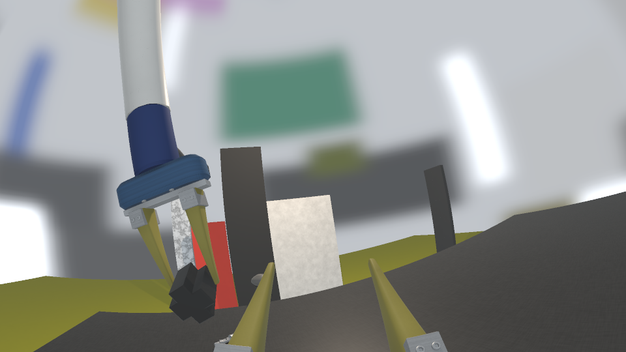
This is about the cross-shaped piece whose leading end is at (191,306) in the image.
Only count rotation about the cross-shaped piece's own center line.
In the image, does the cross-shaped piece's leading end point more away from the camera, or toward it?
toward

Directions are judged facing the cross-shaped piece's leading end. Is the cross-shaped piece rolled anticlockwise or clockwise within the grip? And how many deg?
anticlockwise, 13 degrees

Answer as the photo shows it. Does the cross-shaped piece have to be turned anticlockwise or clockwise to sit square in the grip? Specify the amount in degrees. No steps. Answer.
clockwise, 13 degrees

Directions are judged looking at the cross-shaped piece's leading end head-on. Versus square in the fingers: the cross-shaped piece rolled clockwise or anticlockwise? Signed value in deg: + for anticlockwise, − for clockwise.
+13

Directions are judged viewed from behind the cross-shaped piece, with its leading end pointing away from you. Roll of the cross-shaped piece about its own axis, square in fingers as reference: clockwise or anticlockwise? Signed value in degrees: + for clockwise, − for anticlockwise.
+13
